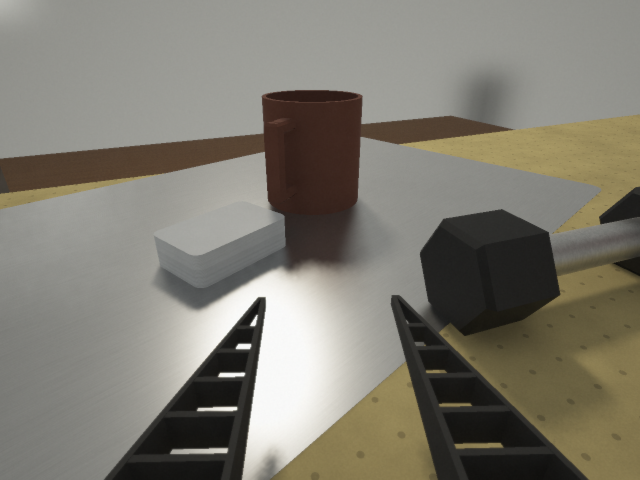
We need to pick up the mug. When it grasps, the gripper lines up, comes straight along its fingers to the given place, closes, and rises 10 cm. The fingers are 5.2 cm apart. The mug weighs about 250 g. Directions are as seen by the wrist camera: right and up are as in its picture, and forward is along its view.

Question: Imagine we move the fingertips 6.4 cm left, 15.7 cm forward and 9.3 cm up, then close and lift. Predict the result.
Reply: A finger hits the mug on the way in.
